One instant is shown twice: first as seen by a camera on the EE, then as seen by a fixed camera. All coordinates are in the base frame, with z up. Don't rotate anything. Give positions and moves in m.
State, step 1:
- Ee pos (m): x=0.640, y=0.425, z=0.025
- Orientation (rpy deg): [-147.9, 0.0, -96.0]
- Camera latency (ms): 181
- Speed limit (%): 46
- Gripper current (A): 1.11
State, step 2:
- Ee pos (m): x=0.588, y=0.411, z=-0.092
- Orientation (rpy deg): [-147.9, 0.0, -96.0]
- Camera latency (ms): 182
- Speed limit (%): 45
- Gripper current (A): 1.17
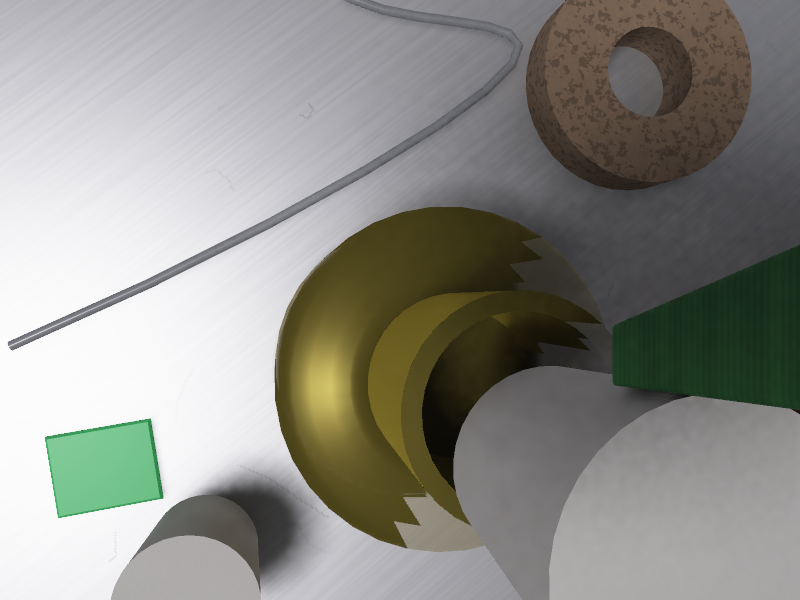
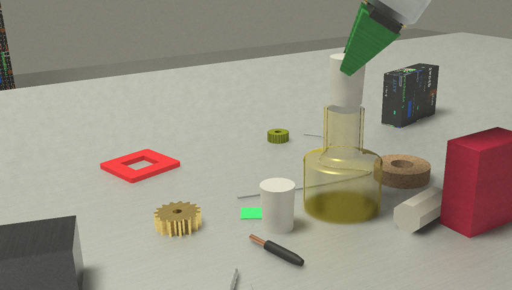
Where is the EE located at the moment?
x=0.588, y=0.411, z=-0.092
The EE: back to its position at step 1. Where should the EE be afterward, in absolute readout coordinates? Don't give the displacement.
x=0.640, y=0.425, z=0.025
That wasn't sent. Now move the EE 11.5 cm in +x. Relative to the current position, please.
x=0.115, y=0.000, z=0.000
